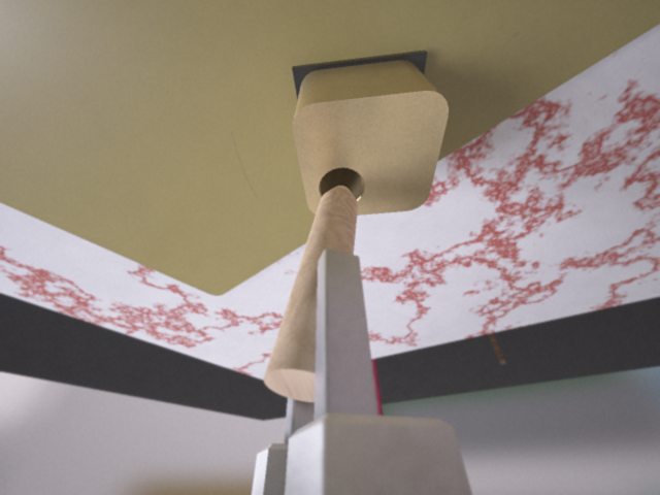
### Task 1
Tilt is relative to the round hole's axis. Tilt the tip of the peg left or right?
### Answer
Left
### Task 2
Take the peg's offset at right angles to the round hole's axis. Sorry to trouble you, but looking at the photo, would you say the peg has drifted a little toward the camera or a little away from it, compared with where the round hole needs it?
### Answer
away
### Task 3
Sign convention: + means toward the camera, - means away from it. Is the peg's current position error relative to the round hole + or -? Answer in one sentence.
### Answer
The error is -.
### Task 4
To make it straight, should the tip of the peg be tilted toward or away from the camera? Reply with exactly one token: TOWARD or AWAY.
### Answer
TOWARD
